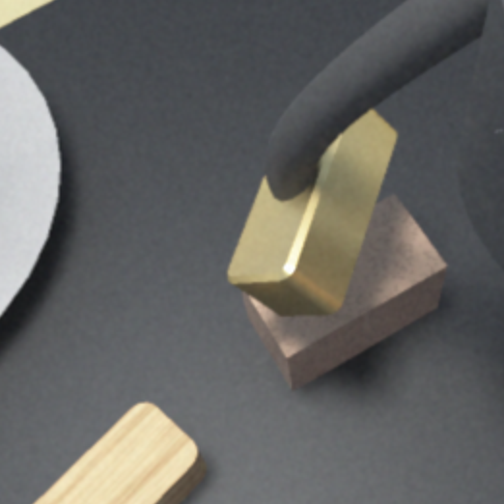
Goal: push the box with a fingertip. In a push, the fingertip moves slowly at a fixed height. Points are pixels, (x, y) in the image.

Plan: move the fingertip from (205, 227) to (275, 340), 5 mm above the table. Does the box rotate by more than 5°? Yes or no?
Yes
